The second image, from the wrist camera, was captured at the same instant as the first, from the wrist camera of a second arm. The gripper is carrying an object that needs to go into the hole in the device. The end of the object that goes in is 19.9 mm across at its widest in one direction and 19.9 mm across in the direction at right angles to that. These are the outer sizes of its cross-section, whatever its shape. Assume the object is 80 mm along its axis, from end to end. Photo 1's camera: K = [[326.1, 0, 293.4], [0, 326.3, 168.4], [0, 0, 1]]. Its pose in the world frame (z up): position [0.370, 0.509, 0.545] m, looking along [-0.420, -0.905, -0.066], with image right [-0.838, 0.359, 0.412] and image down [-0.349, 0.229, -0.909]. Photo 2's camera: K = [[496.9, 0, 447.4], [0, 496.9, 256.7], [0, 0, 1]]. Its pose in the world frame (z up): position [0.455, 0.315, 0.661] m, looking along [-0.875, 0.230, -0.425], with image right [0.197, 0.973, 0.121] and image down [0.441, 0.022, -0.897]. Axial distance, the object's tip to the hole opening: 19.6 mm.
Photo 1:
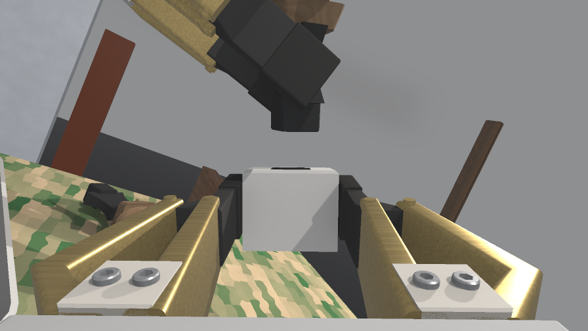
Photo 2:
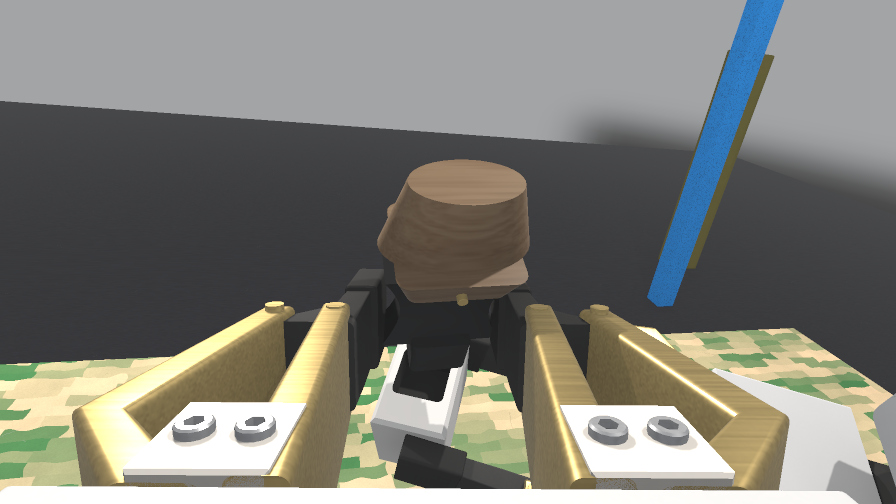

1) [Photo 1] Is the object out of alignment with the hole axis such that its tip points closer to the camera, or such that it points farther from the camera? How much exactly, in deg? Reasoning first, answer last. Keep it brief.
If it were straight, the object would be seen about 93° from end-on
It's seen about 87° from end-on
Its tail end leans 93 - 87 = 6° closer to the camera, so its tip points farther from the camera
Final answer: Farther, 6 degrees
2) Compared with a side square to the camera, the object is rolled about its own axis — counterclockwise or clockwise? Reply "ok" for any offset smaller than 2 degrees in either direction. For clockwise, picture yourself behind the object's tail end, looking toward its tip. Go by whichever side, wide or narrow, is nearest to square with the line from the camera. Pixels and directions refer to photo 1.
Counterclockwise
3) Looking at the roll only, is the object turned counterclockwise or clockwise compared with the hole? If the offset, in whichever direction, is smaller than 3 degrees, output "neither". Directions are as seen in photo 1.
Counterclockwise
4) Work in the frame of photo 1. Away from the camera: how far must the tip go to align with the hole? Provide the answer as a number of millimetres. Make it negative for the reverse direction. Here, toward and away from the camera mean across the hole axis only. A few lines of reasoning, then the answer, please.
Photo 1: tip at (294, 130), hole at (290, 168)
Photo 2: tip at (433, 346), hole at (423, 374)
Let g be the gap along the axis, d the offset away from photo 1's camera, and s the offset to the right in photo 1
s ≈ 1.6 mm
In photo 1 it looks 19.4 mm out along the axis: 1.0 g + 0.06 d = 19.4
In photo 2 it looks 4.2 mm across the axis (right is positive): -0.95 d + 0.3 s = 4.2
Solving: g = 19.6 mm, d = -3.9 mm
Final answer: 3.9
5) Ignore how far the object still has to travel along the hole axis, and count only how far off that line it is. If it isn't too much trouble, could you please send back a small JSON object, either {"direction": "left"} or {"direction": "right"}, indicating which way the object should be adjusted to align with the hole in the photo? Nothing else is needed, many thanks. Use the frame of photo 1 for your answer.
{"direction": "left"}
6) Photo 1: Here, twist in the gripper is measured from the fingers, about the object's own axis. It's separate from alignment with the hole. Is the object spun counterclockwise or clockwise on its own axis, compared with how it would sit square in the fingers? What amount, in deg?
Counterclockwise, 10 degrees
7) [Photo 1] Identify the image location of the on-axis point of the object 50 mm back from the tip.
(297, 27)
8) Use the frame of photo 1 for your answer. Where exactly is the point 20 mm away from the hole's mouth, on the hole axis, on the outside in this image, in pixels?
(291, 130)
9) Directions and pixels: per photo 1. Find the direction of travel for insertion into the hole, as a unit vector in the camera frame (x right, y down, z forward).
[-0.01, 1.00, 0.06]
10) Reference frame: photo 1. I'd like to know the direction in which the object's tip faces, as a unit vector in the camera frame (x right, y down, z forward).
[-0.03, 0.98, 0.17]
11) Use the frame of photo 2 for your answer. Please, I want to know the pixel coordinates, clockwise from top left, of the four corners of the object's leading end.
(405, 327), (453, 323), (462, 367), (410, 371)
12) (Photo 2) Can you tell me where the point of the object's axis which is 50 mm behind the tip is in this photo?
(451, 259)
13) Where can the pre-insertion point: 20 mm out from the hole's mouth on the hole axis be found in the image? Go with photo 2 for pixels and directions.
(421, 347)
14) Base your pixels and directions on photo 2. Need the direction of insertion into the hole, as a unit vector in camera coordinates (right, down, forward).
[-0.02, 0.66, 0.75]
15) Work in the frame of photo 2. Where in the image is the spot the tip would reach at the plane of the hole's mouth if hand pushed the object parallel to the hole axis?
(433, 372)
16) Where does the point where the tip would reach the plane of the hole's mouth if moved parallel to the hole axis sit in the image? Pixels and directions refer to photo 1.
(294, 168)
